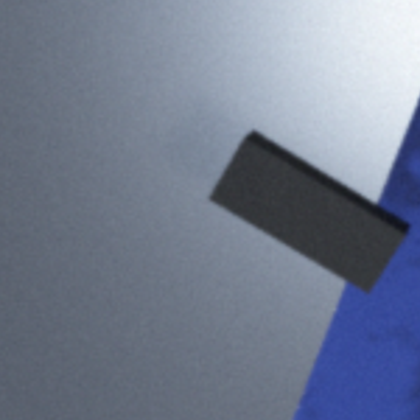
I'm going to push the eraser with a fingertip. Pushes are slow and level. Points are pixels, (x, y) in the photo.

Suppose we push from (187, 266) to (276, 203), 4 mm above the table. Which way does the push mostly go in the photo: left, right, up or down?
right

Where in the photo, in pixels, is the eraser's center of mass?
(311, 212)

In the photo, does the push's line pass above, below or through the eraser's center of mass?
Above it

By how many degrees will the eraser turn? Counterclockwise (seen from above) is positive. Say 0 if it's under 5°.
-23
